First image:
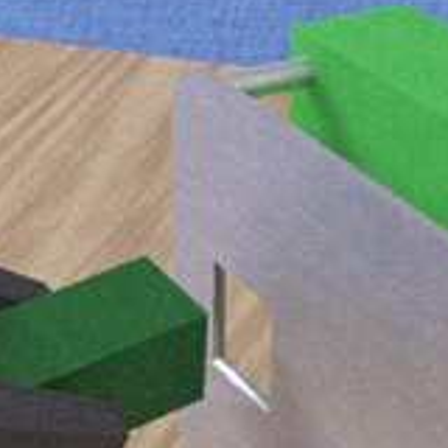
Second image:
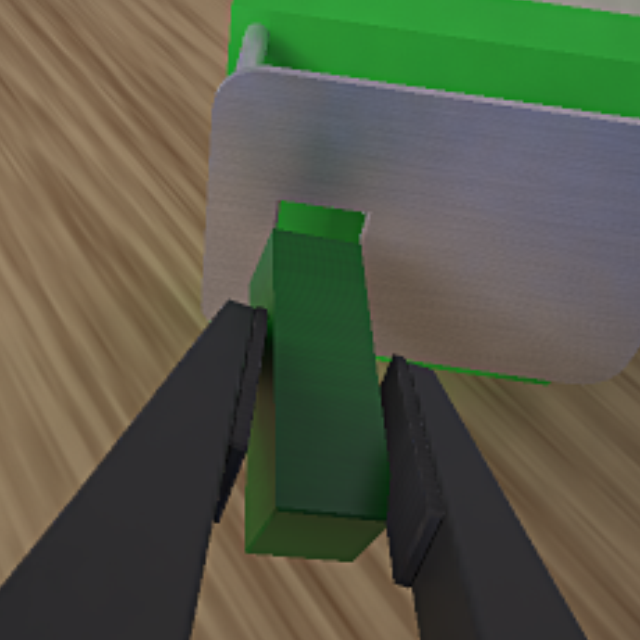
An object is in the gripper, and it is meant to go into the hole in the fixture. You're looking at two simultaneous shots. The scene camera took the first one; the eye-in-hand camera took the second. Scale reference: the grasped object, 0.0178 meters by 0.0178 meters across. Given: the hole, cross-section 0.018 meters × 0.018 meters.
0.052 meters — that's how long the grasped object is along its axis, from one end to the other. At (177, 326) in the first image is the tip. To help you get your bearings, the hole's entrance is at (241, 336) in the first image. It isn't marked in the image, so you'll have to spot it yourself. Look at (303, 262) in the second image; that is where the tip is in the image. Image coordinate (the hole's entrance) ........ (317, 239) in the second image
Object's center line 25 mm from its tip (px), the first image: (45, 381)
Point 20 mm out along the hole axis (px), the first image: (132, 366)
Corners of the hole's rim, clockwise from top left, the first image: (215, 265), (269, 311), (267, 408), (215, 360)
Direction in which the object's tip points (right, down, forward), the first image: [0.83, -0.41, 0.39]
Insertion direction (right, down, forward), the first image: [0.89, -0.29, 0.35]
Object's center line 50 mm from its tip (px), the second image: (316, 526)
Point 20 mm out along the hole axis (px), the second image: (312, 312)
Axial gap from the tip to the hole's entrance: 10.5 mm
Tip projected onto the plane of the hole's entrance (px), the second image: (306, 226)
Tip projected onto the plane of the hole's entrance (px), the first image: (233, 311)

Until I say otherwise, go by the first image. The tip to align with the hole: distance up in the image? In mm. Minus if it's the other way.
-4.3

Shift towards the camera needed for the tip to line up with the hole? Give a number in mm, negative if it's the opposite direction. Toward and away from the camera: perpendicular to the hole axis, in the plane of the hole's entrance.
0.6

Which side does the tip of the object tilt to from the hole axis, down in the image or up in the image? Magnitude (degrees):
Up, 7.0°

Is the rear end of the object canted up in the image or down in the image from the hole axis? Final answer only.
Down

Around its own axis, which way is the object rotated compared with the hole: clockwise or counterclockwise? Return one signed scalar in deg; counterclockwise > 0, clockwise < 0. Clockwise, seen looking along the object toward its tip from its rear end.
-10.1

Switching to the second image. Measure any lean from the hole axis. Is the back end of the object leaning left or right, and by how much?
Right, 6.6°
